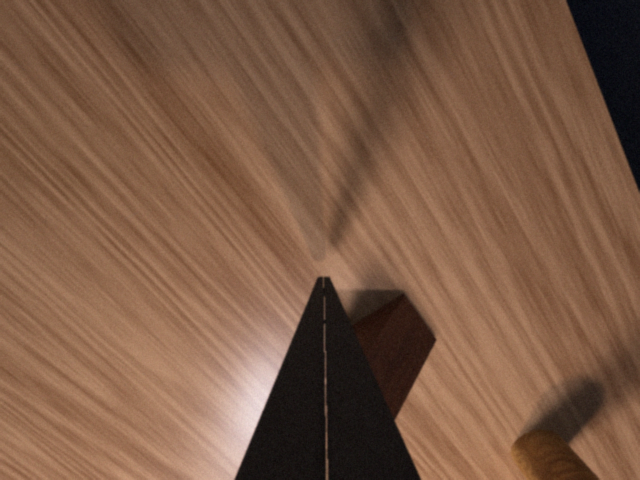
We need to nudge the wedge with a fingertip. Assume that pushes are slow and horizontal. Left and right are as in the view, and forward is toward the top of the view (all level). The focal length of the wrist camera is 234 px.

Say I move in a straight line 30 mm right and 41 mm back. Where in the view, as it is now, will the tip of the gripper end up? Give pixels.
[369, 339]

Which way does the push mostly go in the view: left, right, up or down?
down

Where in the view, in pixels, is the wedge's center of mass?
[382, 355]

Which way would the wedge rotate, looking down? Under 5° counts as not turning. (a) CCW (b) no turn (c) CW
b

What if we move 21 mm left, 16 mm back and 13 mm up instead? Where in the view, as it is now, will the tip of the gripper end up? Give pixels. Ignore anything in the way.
[287, 316]

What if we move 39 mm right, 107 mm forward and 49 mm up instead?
[462, 11]

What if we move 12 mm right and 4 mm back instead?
[342, 287]

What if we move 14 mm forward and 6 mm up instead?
[323, 263]

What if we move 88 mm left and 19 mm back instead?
[184, 308]
